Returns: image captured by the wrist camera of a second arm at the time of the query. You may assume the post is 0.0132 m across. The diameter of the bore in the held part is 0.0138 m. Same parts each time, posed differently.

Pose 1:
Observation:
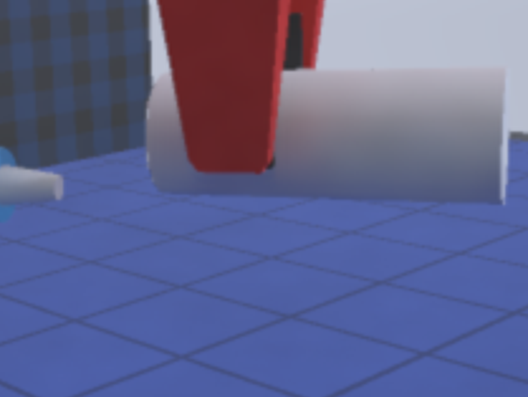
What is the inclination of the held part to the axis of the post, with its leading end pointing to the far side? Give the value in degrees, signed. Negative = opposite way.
2
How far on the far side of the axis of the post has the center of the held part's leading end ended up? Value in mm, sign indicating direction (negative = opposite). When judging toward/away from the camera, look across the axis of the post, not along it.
-4.4
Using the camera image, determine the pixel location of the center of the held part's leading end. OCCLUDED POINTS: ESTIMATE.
[164, 133]
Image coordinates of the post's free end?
[59, 187]
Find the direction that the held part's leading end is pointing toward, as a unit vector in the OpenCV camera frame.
[-0.91, -0.03, 0.42]

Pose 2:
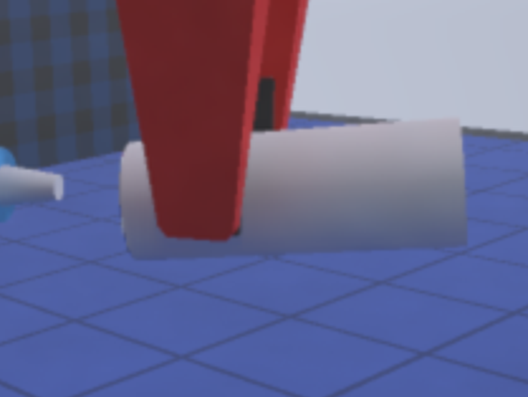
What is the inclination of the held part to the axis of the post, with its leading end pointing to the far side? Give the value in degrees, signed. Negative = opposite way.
-4
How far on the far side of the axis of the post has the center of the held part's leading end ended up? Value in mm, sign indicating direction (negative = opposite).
-3.0
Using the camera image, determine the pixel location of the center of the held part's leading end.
[133, 201]
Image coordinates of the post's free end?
[59, 187]
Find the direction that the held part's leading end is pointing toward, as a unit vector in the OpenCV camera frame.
[-0.95, 0.06, 0.32]
